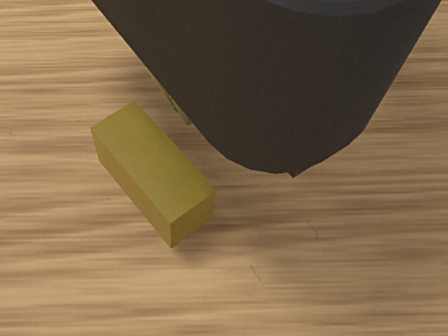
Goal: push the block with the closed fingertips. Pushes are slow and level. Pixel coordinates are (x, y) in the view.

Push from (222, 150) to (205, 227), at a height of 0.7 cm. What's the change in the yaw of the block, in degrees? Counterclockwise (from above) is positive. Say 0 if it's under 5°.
-31
